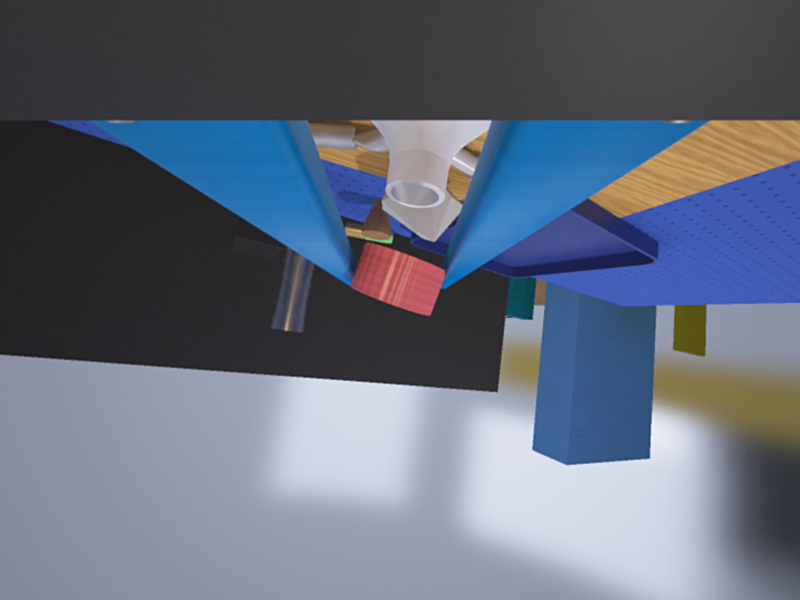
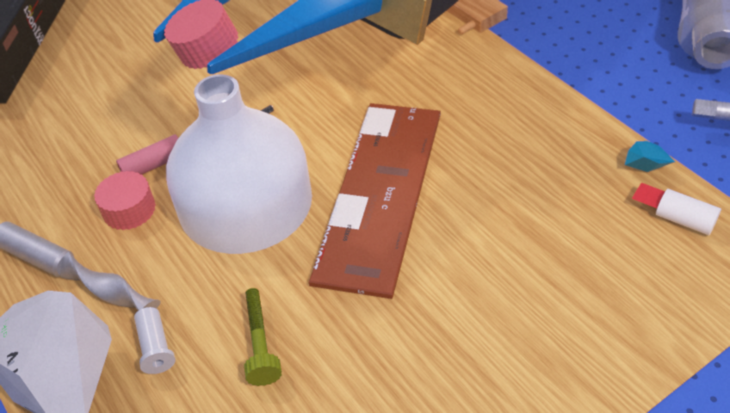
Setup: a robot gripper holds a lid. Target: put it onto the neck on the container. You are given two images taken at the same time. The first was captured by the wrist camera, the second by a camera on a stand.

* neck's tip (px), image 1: (414, 195)
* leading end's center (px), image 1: (406, 257)
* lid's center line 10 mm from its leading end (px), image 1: (394, 289)
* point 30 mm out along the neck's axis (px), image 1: (400, 290)
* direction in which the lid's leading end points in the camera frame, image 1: [0.34, -0.94, -0.05]
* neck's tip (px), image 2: (216, 88)
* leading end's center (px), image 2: (209, 46)
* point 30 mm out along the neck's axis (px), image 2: (201, 29)
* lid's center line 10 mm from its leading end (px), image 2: (197, 27)
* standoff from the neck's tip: 20.4 mm
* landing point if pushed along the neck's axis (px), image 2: (219, 85)
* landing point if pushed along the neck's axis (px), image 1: (415, 193)

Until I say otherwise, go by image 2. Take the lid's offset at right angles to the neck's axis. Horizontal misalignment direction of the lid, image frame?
right

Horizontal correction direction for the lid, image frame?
left

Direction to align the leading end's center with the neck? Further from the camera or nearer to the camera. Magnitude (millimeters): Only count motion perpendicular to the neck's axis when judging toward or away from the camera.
nearer, 1.1 mm

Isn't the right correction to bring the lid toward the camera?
Yes

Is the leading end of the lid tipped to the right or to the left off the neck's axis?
right
